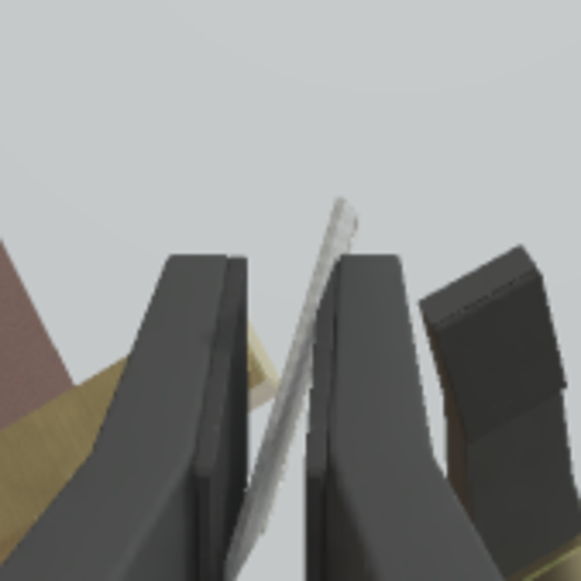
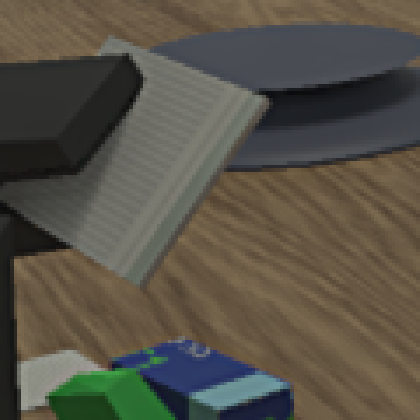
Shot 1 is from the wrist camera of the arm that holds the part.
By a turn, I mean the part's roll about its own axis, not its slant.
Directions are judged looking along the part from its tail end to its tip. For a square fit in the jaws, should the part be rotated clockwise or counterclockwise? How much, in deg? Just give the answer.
17 deg counterclockwise
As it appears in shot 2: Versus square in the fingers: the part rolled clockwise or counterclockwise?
counterclockwise
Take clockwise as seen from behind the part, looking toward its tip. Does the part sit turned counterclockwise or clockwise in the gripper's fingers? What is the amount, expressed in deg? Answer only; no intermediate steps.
17 deg clockwise
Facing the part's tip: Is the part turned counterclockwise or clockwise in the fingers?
counterclockwise
